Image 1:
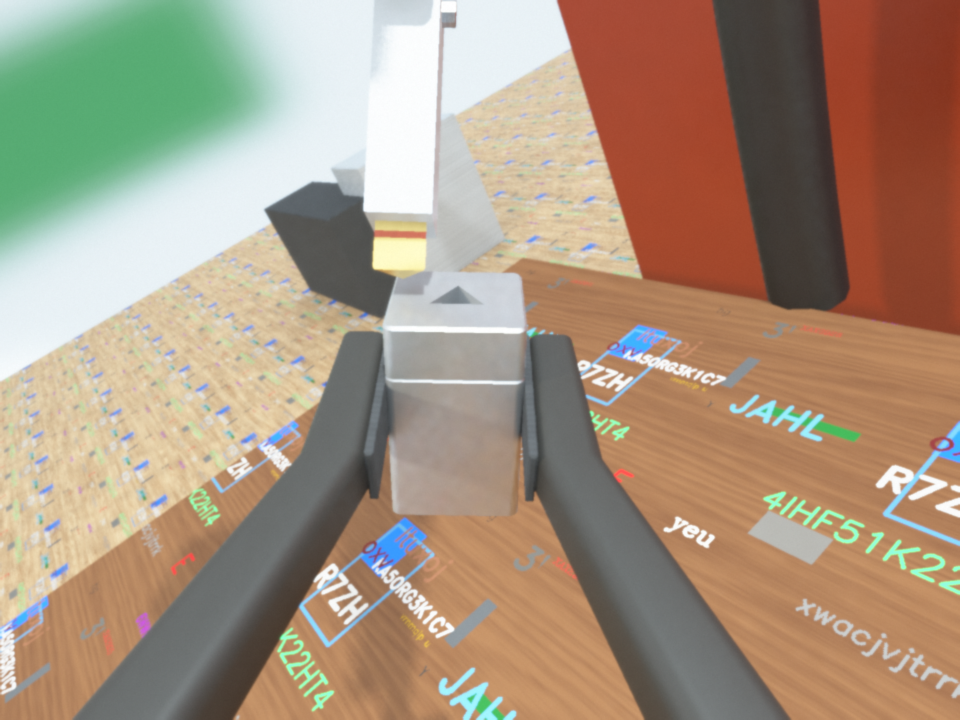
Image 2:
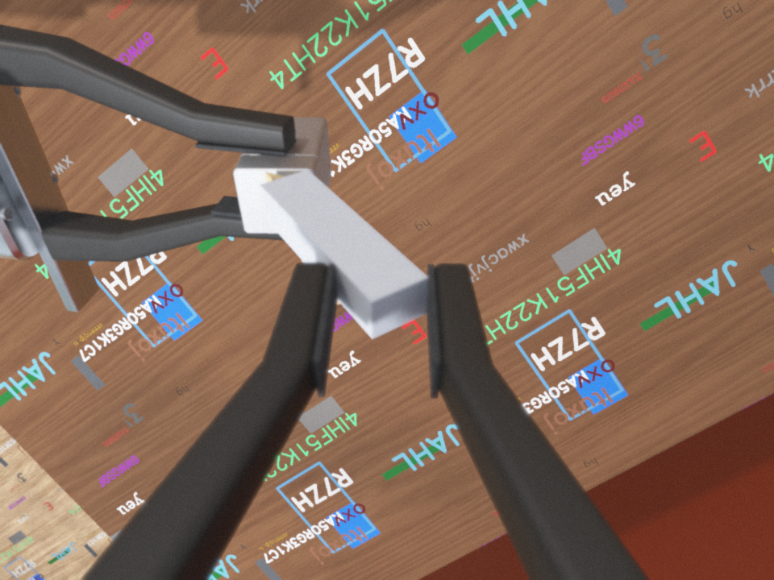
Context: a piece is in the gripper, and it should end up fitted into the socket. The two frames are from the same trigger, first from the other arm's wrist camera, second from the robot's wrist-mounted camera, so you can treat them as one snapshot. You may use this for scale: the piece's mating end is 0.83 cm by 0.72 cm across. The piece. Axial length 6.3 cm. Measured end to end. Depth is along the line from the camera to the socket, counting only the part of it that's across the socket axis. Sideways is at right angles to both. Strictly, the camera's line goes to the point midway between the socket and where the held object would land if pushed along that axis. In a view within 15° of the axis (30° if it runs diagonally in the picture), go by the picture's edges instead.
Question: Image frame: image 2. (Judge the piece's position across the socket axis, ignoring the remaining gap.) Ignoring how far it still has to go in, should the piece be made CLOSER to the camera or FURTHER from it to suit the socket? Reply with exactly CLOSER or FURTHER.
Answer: FURTHER

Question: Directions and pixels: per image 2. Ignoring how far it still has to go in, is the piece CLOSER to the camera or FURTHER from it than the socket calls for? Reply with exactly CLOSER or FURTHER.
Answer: CLOSER

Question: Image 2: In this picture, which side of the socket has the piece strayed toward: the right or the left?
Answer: It has strayed toward the left.

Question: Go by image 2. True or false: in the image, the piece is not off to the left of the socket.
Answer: False

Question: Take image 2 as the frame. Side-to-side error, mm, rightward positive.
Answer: -2.9 mm

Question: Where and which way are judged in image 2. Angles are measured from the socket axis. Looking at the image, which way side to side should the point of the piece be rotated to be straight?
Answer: Right

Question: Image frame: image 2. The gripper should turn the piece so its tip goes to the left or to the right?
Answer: So the tip goes to the right.
